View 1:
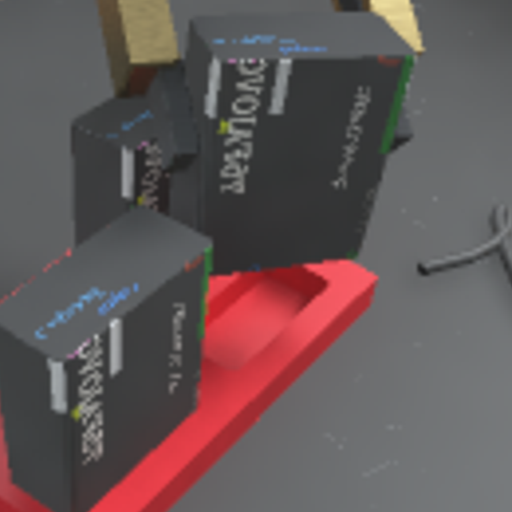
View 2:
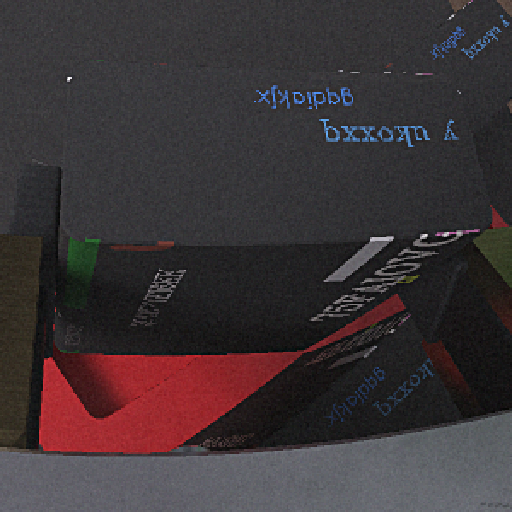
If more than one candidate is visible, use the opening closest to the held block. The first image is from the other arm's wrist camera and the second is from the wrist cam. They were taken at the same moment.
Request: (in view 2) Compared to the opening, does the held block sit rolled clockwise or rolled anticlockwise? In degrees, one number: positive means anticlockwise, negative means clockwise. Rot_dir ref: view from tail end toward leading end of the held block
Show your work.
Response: Across its leading end, its midline runs from (55, 296) to (308, 297)
Matched to the opening, that would run from (76, 369) to (281, 233)
So it's rolled about 35° clockwise
So: -35

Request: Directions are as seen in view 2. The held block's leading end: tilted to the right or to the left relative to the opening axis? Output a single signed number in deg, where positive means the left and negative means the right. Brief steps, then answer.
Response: Leading end at (186, 300)
50 mm back along its center line: (244, 219)
If it were straight, that would be at (255, 231)
The difference has a component of 10.1 px to the left
At about 6.07 px/mm, that's 10.1 / 6.07 = 1.7 mm
Its tail end leans asin(1.7 / 50) = 2° that way, so its leading end points to the right
So: -2

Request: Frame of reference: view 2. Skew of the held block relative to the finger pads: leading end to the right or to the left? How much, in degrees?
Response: 0°

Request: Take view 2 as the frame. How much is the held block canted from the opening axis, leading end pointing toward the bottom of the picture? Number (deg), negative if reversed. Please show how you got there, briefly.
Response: Leading end at (186, 300)
50 mm back along its center line: (244, 219)
If it were straight, that would be at (255, 231)
The difference has a component of 12.3 px toward the top of the picture
At about 5.99 px/mm, that's 12.3 / 5.99 = 2.1 mm
Its tail end leans asin(2.1 / 50) = 2° that way, so its leading end points toward the bottom of the picture
So: 2

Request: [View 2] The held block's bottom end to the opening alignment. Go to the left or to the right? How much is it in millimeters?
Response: 0.0 mm
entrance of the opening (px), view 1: (254, 307)
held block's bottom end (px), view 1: (263, 242)
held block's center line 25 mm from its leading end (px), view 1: (276, 178)
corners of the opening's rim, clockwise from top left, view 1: (168, 335), (271, 249), (333, 282), (235, 374)
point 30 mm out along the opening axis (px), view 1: (264, 236)
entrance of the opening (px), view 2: (162, 322)
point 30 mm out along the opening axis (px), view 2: (188, 298)
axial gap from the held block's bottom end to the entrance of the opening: 27.6 mm
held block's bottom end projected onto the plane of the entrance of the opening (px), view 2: (162, 322)
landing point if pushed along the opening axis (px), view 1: (254, 307)
